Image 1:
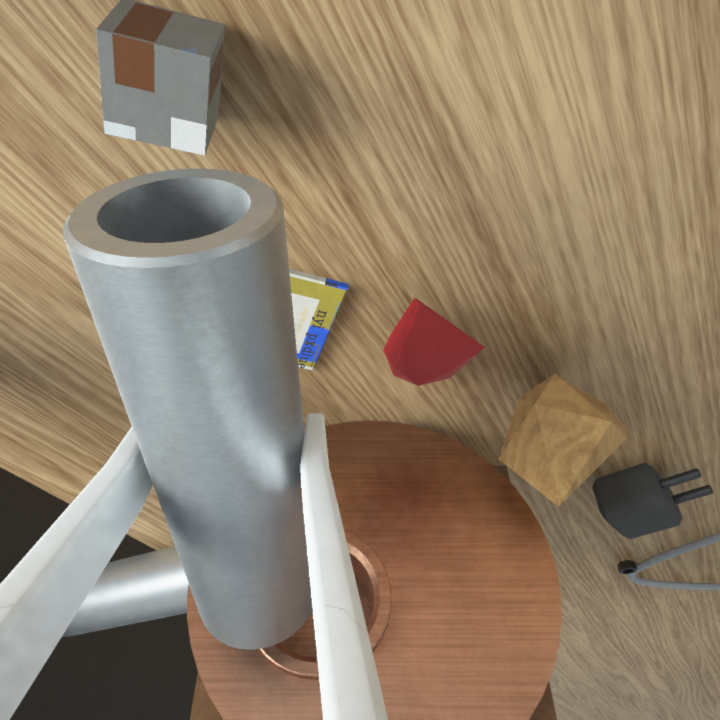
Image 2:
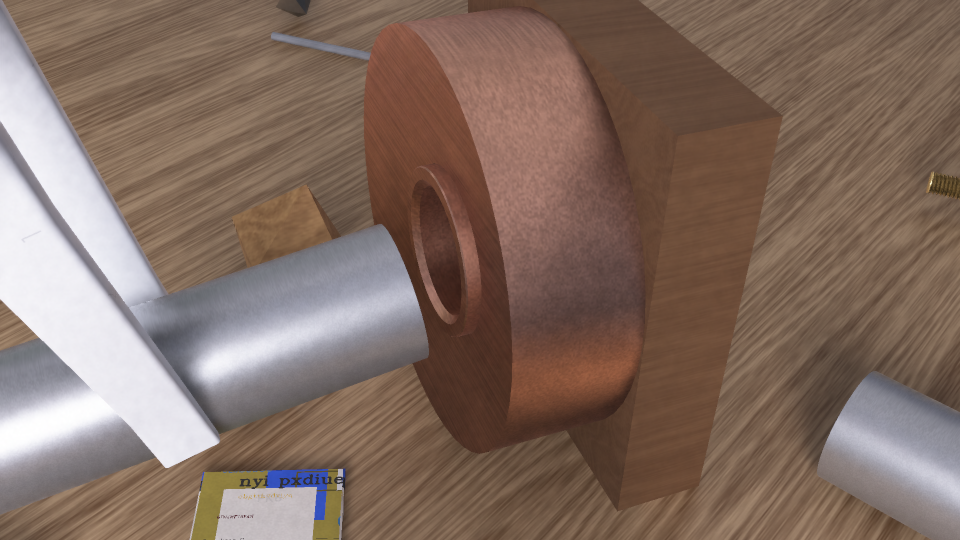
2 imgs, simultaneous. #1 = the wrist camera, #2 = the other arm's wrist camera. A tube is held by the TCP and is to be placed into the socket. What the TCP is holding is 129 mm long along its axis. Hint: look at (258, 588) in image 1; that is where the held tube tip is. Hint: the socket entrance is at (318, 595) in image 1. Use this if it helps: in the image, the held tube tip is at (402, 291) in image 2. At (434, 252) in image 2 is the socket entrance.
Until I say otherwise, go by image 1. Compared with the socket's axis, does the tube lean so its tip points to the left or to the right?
left

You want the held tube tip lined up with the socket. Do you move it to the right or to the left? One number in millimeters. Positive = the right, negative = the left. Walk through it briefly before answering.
Tip at (258, 588), socket at (318, 595)
Gap along the axis ≈ 15.5 mm
Pushed straight in, it lands at (264, 606)
Its miss has a component of 55.3 px to the left
Scale that way ≈ 3.04 px/mm
Offset = 55.3 / 3.04 = 18.2 mm
Final answer: 18.2

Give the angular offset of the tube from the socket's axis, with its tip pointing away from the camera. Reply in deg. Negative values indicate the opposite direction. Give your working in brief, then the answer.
If it were straight, the tube would be seen about 22° from end-on
It's seen about 30° from end-on
Its tail end leans 30 - 22 = 8° further from the camera, so its tip points nearer to the camera
Final answer: -8
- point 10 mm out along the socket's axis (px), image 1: (317, 583)
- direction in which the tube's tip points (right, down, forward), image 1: [0.00, 0.77, 0.63]
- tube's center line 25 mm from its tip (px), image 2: (312, 322)
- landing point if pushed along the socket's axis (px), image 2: (457, 278)
